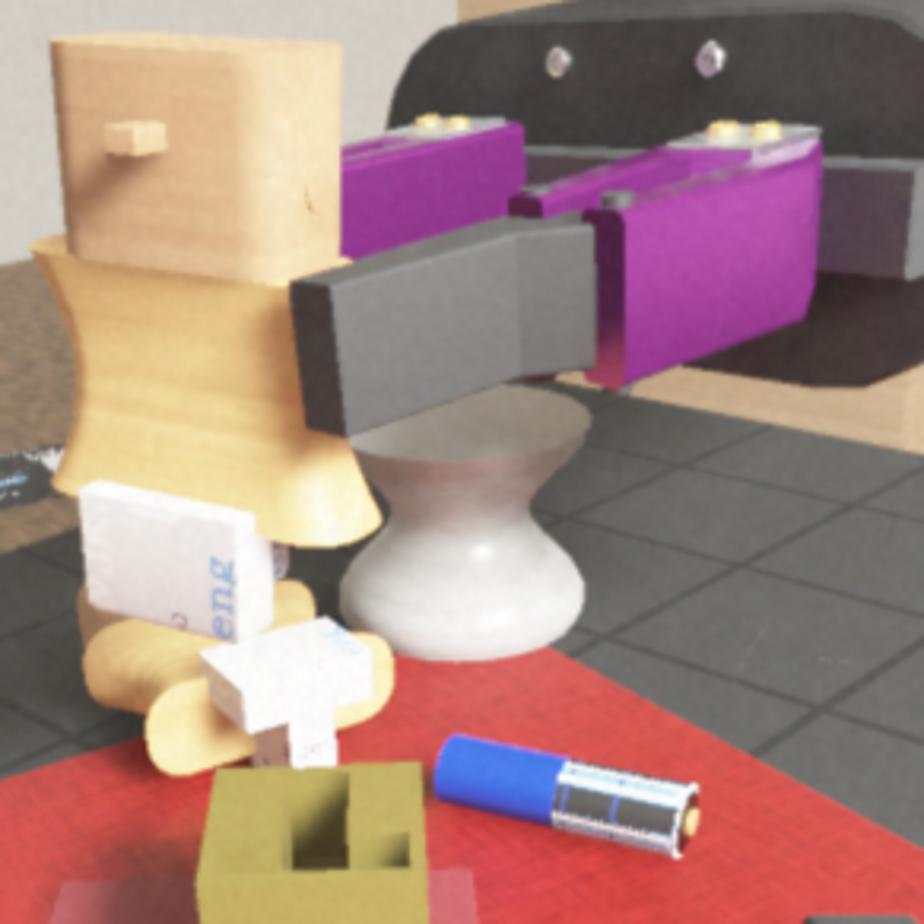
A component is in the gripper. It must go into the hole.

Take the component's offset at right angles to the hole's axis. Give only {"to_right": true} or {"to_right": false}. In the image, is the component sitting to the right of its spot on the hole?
{"to_right": false}
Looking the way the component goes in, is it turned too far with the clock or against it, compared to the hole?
With it
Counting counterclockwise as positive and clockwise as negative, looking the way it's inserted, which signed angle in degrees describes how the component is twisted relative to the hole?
-29.2°
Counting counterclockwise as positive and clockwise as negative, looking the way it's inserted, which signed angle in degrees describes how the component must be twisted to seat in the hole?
29.2°
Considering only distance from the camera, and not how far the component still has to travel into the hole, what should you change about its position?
Move it closer to the camera
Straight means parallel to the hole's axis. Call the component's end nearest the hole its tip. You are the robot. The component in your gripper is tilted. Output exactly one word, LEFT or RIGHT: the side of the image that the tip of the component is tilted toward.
LEFT
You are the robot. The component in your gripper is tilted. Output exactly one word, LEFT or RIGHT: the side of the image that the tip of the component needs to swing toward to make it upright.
RIGHT
